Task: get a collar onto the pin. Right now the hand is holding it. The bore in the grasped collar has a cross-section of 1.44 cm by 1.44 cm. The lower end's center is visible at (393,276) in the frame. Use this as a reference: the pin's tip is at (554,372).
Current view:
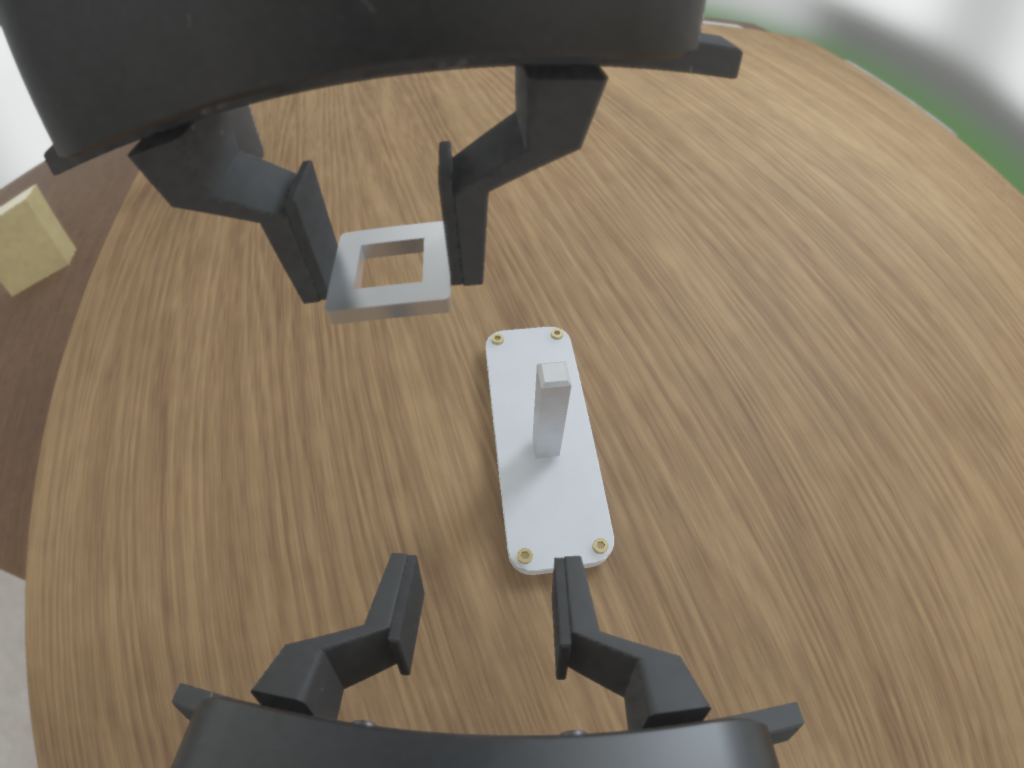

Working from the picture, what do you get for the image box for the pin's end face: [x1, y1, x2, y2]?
[541, 362, 567, 382]
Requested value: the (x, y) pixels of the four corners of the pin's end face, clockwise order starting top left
(541,364), (563,362), (567,380), (544,382)
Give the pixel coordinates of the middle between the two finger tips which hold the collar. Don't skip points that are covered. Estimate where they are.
(392,269)
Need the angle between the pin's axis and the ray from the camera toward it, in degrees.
36
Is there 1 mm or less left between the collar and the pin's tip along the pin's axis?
no
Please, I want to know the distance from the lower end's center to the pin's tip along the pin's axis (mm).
43
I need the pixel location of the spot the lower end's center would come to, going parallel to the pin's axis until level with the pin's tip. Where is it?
(422,388)
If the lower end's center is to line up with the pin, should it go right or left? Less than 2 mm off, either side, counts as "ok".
right
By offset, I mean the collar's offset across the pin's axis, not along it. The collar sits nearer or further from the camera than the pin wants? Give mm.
Nearer, 2 mm.
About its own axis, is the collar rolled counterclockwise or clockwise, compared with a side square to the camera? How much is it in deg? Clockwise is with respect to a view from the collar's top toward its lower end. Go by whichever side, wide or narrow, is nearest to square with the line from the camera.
13 degrees clockwise
